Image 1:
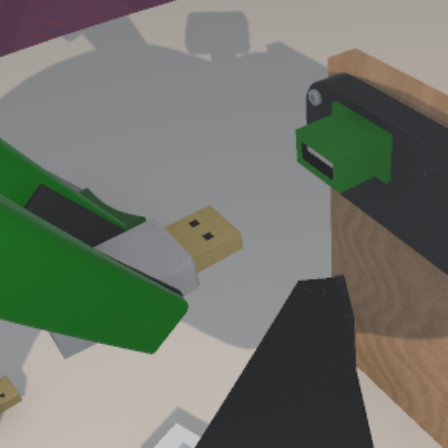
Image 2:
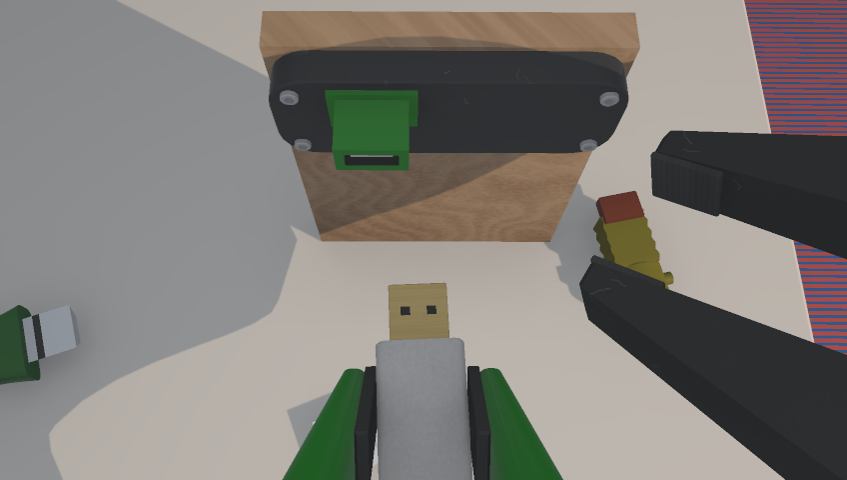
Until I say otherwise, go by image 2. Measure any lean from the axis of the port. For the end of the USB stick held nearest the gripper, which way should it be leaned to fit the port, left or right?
left

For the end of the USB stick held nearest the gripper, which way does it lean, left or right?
right

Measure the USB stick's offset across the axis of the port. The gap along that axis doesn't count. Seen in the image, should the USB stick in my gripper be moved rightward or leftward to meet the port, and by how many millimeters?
Leftward, 10.3 mm

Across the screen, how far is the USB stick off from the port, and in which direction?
10.3 mm to the right

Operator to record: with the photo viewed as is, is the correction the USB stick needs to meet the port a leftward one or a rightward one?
Leftward

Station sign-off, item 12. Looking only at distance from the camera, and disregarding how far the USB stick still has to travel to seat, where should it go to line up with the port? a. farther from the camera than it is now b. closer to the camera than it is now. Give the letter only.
a
